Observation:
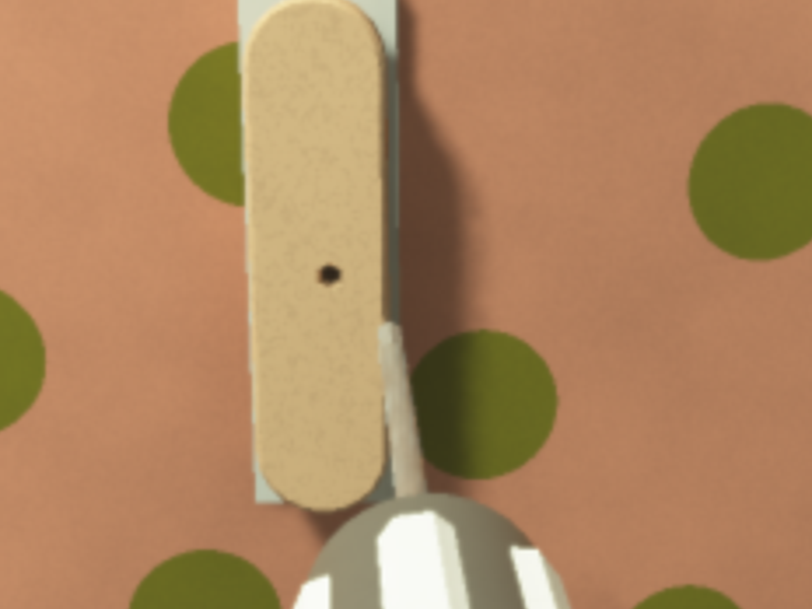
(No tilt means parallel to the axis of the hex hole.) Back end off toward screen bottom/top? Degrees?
Toward screen bottom, 2°

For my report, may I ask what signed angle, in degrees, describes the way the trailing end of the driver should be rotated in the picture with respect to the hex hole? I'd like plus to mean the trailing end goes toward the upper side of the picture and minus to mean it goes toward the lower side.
+2°

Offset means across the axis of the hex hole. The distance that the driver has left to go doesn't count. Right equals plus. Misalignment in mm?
8.2 mm

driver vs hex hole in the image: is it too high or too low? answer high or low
low

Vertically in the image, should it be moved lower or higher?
Higher

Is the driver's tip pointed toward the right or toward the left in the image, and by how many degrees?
Toward the left, 4°

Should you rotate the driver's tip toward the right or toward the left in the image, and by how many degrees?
Toward the right, 4°
